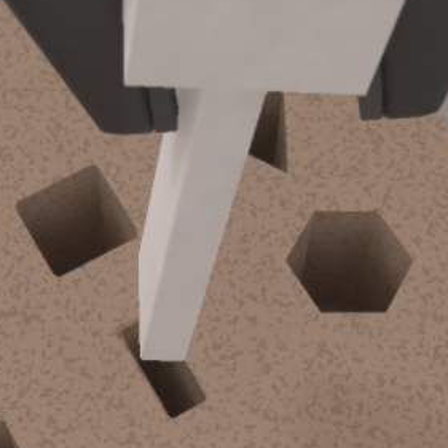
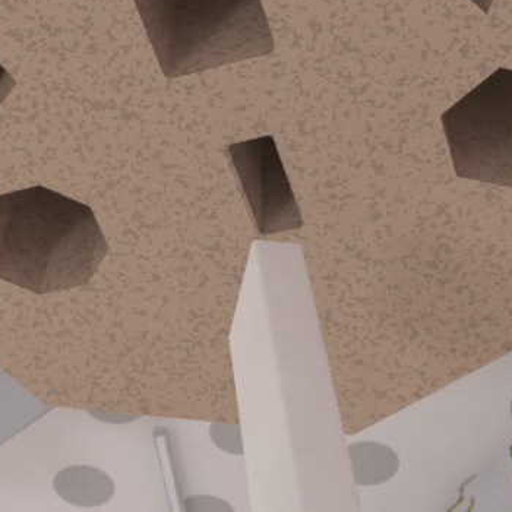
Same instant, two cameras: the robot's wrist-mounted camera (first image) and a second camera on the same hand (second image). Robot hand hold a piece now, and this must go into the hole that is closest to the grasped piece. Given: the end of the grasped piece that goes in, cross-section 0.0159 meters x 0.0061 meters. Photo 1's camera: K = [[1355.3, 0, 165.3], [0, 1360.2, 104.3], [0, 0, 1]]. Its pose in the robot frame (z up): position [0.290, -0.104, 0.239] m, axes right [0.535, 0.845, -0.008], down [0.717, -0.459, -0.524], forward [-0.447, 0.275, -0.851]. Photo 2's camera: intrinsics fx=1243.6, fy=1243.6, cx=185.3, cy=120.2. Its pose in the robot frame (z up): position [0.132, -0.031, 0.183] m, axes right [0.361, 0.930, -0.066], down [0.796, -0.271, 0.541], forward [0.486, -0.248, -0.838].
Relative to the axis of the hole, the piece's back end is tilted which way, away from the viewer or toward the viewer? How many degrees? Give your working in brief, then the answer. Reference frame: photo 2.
If it were straight, the piece would be seen about 41° from end-on
It's seen about 40° from end-on
Its back end leans 41 - 40 = 1° toward the viewer, so its leading end points away from the viewer
=> 1° toward
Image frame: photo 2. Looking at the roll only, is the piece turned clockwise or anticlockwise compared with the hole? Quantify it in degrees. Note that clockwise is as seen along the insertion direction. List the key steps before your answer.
Across its leading end, its midline runs from [240, 290] to [289, 295]
Matched to the hole, that would run from [240, 300] to [288, 286]
So it's rolled about 28° clockwise
=> 28° clockwise
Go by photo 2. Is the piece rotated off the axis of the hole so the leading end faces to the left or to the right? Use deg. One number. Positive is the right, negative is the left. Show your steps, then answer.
Leading end at [264, 293]
30 mm back along its center line: [297, 482]
If it were straight, that would be at [260, 486]
The difference has a component of 36.9 px to the right
At about 9.82 px/mm, that's 36.9 / 9.82 = 3.8 mm
Its back end leans asin(3.8 / 30) = 7° that way, so its leading end points to the left
=> -7
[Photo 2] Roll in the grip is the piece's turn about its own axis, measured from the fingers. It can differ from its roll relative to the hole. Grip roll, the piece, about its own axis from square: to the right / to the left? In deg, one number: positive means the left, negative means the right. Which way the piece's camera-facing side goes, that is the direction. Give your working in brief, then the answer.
Across its leading end, its midline runs from [240, 290] to [289, 295]
Square in the fingers, that would run from [240, 290] to [288, 296]
So it's rolled about 2° to the left
=> +2
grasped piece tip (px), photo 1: [161, 306]
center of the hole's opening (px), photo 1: [162, 363]
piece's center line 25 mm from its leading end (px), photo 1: [183, 216]
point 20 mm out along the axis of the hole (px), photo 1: [161, 310]
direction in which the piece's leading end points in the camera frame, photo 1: [-0.11, 0.56, 0.82]
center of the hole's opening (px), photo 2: [266, 188]
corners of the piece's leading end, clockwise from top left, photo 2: [252, 239], [303, 244], [275, 344], [228, 339]
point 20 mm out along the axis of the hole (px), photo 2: [264, 283]
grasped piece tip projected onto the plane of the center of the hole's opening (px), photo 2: [266, 189]
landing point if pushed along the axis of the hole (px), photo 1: [162, 363]
